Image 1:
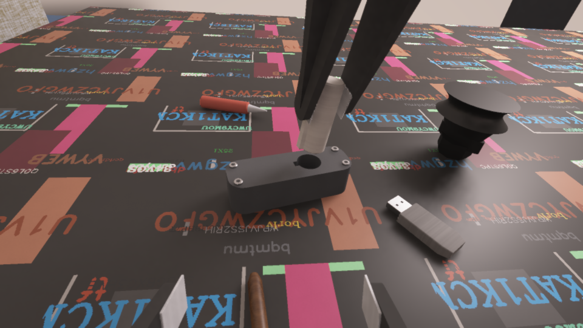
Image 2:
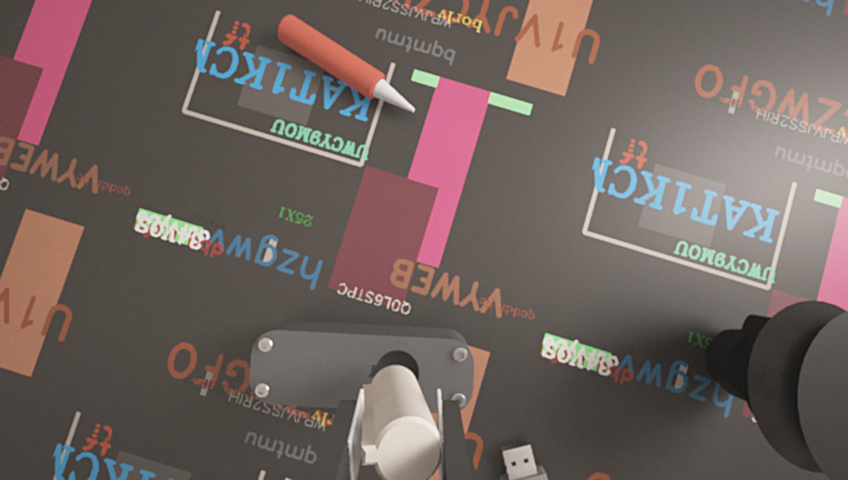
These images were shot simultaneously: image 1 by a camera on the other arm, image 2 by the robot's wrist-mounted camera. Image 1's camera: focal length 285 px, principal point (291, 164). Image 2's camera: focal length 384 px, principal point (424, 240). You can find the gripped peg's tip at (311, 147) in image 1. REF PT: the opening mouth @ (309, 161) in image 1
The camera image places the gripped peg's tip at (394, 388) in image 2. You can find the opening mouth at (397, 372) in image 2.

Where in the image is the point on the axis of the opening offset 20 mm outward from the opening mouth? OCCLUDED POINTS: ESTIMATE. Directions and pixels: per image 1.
(312, 136)
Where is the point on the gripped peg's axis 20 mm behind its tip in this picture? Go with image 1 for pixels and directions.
(319, 120)
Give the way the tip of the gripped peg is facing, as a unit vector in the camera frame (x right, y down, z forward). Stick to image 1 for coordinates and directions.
[-0.20, 0.80, 0.56]
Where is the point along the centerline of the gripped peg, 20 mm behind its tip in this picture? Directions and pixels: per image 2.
(399, 410)
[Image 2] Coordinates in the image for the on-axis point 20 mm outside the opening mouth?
(392, 390)
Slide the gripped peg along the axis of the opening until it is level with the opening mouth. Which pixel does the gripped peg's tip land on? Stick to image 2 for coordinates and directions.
(396, 377)
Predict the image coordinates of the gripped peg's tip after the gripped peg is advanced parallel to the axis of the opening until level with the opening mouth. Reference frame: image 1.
(309, 163)
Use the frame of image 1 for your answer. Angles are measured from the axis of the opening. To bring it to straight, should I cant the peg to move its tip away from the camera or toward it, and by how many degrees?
Tip away from the camera, 4°
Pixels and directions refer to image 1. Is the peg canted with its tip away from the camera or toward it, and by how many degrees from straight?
Tip toward the camera, 4°
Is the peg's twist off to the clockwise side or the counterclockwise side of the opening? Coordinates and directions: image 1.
counterclockwise
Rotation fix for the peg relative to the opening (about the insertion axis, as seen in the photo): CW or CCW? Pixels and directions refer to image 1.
CW
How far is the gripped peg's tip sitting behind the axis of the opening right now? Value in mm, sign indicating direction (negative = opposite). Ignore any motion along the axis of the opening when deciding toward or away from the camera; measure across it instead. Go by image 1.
-1.6
